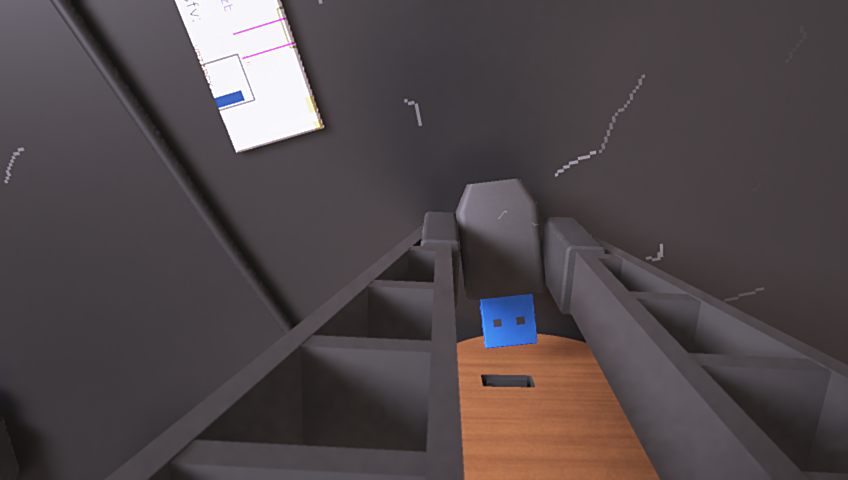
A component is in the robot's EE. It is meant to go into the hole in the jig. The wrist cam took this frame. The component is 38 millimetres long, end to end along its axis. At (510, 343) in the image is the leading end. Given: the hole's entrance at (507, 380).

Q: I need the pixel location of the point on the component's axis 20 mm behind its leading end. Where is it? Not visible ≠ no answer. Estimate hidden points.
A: (501, 259)
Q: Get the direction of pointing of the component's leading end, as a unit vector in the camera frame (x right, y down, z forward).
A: [0.12, 0.99, 0.07]
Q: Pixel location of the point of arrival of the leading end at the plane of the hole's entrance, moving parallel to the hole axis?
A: (507, 381)
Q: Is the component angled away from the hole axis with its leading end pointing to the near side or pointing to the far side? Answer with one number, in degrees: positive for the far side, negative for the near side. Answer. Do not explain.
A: -15
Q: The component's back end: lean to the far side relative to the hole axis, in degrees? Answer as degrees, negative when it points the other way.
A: 15
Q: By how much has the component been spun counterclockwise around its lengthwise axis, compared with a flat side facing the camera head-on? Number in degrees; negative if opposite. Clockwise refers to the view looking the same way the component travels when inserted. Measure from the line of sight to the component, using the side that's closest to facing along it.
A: 4
